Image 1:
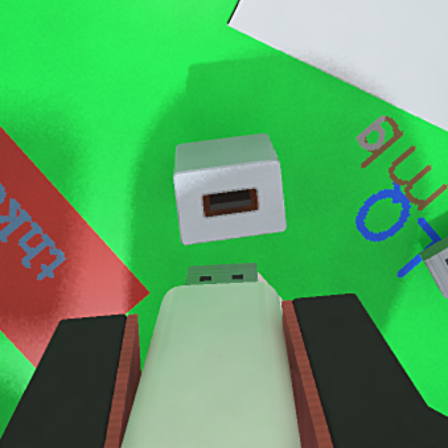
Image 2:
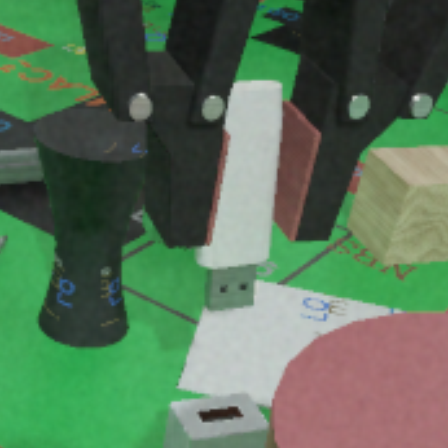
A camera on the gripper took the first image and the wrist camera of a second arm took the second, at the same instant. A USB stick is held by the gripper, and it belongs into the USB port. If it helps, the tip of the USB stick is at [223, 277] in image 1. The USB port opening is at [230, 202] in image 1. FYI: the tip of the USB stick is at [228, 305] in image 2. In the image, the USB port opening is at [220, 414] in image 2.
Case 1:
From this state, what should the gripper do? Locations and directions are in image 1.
Swing the USB stick's back end 4° to the right and 8° away from the viewer, pivoting on its leading end. Twist it 3° anticlockwise, as seen from its back end. Shift the USB stick 3.3 mm to the right and 2.1 mm away from the viewer. Then guide it straight in.

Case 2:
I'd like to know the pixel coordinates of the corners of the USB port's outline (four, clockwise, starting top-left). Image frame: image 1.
[201, 195], [256, 187], [258, 209], [204, 217]

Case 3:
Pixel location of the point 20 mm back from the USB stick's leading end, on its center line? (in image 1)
[219, 338]

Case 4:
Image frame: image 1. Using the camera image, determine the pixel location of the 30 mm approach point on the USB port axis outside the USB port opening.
[241, 273]

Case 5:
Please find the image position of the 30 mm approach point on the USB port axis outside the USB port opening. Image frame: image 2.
[240, 321]

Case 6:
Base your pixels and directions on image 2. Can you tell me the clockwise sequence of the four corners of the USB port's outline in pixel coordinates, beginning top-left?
[196, 411], [237, 406], [244, 417], [203, 423]

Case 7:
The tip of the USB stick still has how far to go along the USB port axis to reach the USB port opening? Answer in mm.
33.7 mm

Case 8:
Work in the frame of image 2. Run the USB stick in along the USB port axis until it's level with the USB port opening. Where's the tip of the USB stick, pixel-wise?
[206, 411]

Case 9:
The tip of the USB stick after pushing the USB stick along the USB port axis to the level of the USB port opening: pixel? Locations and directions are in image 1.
[215, 196]
